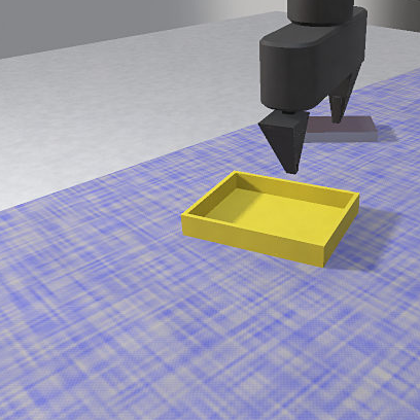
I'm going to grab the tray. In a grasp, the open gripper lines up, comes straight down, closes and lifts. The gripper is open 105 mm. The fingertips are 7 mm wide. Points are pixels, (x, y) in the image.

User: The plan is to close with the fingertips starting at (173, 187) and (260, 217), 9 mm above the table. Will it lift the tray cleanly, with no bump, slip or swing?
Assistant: Yes.
